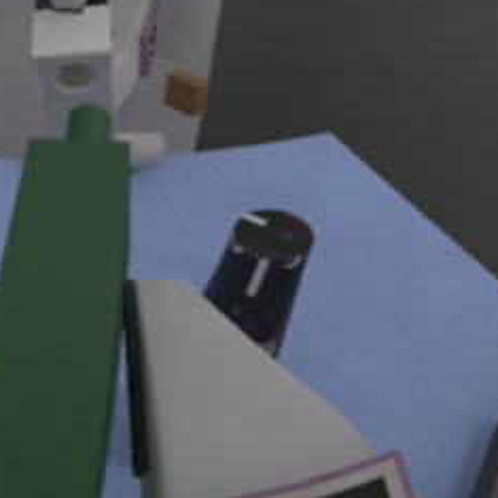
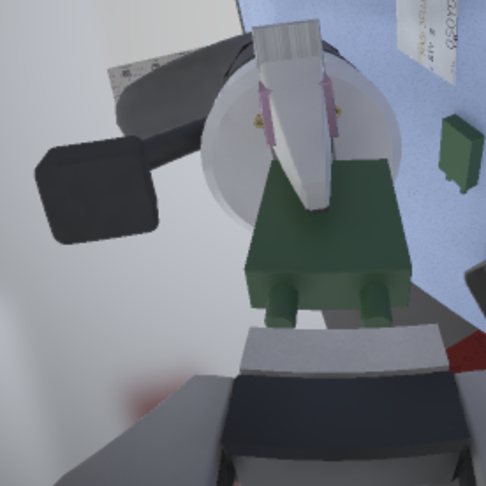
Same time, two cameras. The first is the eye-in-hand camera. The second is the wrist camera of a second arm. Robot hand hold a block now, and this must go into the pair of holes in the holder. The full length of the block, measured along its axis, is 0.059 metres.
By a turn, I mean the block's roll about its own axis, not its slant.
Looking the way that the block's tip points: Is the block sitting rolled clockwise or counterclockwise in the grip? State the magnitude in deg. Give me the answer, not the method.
Counterclockwise, 6 degrees

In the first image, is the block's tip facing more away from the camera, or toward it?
Away
